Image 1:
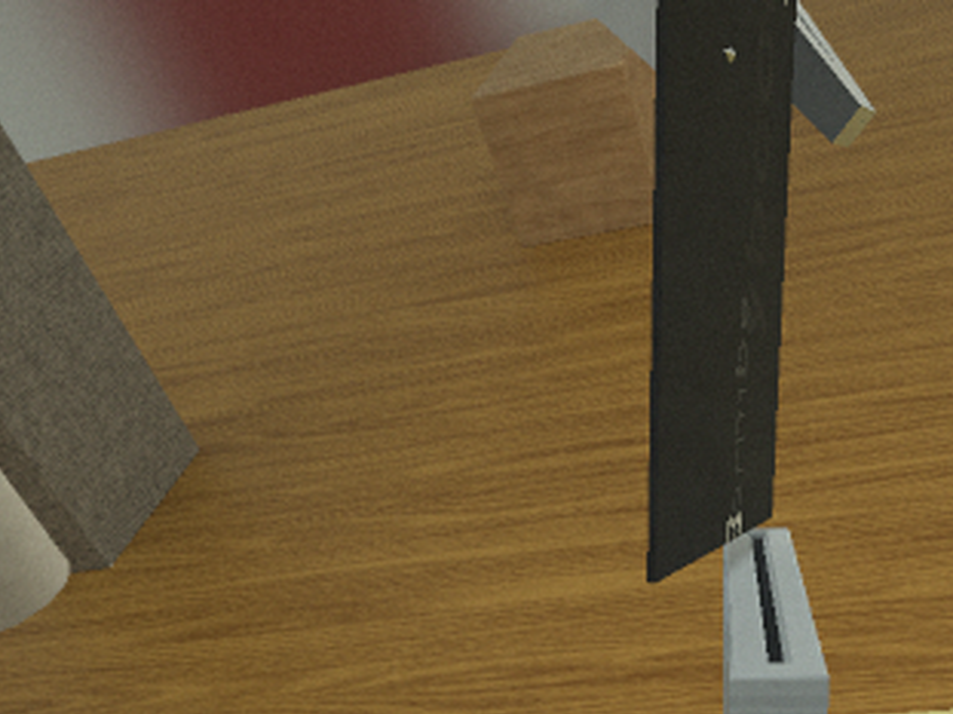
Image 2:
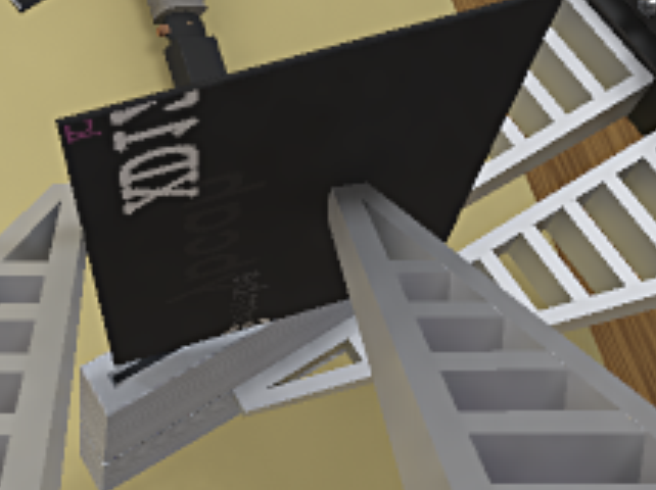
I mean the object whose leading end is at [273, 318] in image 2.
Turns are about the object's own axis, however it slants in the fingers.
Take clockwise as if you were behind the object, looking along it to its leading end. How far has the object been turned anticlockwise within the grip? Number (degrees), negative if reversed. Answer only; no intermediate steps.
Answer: 16
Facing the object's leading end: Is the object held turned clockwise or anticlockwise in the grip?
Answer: clockwise
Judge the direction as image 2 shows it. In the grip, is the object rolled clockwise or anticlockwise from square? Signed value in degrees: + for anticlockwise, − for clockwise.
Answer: 16
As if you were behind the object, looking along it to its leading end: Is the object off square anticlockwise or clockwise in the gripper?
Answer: anticlockwise
